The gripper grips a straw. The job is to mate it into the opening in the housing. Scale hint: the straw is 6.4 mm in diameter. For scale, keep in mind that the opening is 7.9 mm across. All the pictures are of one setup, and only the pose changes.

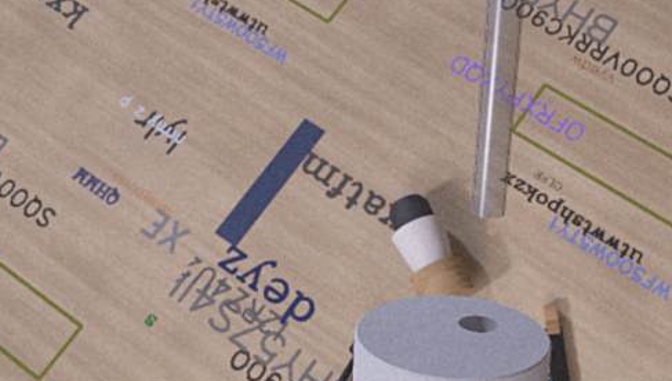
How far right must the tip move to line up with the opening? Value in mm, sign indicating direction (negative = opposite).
0.0
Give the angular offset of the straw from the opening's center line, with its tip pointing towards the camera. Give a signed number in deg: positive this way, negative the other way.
0
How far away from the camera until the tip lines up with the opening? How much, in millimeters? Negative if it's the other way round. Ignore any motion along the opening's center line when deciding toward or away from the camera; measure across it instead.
0.0
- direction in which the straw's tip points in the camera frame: [-0.06, 0.94, 0.32]

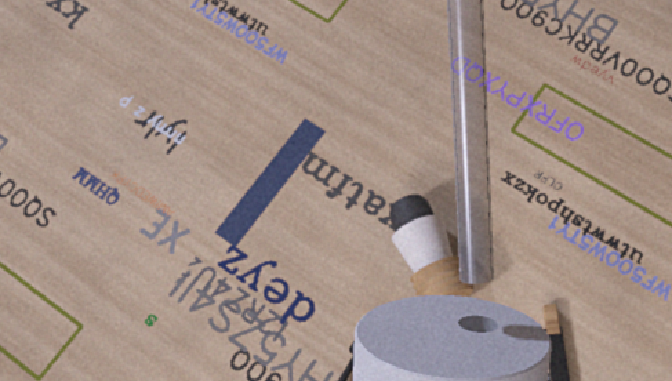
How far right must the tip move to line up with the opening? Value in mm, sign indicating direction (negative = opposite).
0.9
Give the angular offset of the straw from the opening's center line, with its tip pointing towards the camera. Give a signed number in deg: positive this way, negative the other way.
5
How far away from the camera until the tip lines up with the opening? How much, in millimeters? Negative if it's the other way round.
1.4
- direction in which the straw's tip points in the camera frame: [0.05, 0.97, 0.24]

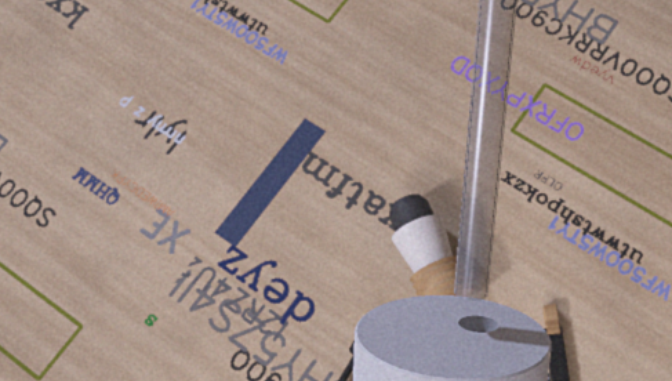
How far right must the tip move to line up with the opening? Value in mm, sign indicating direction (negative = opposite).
1.9
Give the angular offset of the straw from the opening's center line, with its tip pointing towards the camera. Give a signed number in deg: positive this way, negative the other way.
0
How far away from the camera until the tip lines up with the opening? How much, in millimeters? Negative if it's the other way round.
3.2
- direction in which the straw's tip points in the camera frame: [-0.07, 0.94, 0.33]

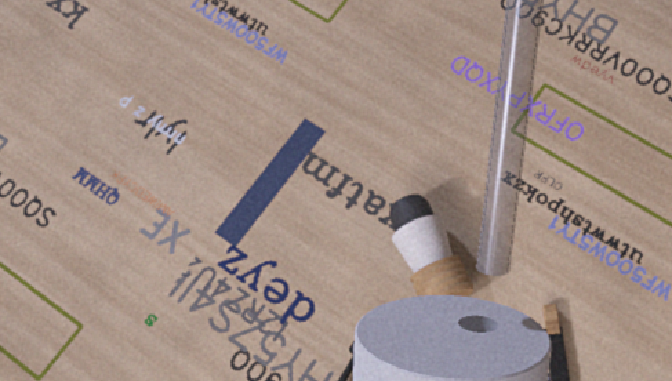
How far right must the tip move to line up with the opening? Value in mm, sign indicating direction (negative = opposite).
-2.0
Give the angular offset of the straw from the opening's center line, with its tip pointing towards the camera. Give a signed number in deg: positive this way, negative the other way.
-1
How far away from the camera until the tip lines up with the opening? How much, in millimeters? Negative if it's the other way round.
-3.1
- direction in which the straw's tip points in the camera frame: [-0.09, 0.94, 0.34]
